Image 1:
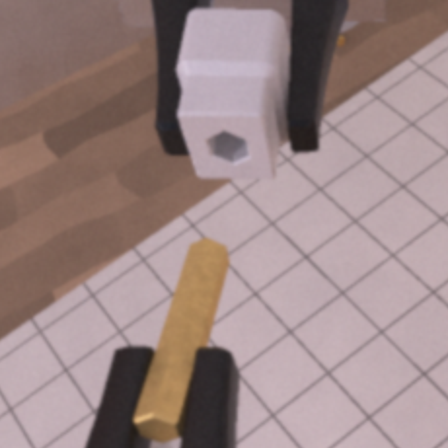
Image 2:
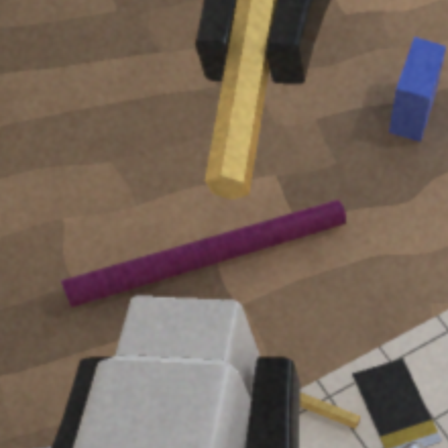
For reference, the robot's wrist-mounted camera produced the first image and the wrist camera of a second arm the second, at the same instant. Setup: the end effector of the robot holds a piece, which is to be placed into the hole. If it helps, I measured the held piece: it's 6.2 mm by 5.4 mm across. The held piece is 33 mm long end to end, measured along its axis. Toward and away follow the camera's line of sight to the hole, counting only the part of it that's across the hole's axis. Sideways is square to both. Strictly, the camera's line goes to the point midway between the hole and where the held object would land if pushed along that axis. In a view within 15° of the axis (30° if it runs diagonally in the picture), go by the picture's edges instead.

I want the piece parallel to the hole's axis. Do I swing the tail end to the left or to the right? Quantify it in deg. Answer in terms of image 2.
3° right
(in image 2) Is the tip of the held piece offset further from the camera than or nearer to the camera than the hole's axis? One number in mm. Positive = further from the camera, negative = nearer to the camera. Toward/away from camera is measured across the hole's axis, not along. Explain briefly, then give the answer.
Image 2: tip at (226, 190), hole at (200, 329)
Image 1: tip at (210, 251), hole at (228, 148)
Let g be the gap along the axis, d the offset away from image 2's camera, and s the offset to the right in image 2
s ≈ -0.7 mm
In image 2 it looks 19.6 mm out along the axis: 0.86 g - 0.51 d = 19.6
In image 1 it looks 15.0 mm out along the axis: 0.72 g + 0.54 d + 0.43 s = 15.0
Solving: g = 22.1 mm, d = -1.1 mm
Answer: -1.1
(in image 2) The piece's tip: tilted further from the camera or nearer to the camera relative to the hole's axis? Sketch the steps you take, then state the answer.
Tip at (226, 190)
30 mm back along its center line: (257, 11)
If it were straight, that would be at (260, 43)
The difference has a component of 32.3 px nearer to the camera
At about 5.44 px/mm, that's 32.3 / 5.44 = 5.9 mm
Its tail end leans asin(5.9 / 30) = 11° that way, so its tip points further from the camera
Answer: further
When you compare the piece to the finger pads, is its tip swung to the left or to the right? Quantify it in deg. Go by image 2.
1° left
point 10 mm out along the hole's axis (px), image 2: (214, 266)
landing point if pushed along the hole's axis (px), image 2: (196, 323)
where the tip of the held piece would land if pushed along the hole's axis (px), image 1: (227, 142)
